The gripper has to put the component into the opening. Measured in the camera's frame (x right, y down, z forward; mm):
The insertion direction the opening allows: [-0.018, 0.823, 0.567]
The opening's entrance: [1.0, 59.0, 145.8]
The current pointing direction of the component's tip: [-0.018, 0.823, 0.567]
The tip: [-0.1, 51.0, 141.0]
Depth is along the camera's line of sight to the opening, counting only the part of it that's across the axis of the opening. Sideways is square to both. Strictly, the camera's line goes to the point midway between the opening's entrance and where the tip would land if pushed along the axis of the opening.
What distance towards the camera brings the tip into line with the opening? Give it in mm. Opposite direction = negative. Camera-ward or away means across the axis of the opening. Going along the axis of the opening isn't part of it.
0.6
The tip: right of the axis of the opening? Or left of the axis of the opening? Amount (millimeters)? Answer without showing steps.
left, 1.3 mm
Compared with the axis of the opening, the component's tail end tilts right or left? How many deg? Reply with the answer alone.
0 deg
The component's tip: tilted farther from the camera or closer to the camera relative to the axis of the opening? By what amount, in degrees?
0 deg
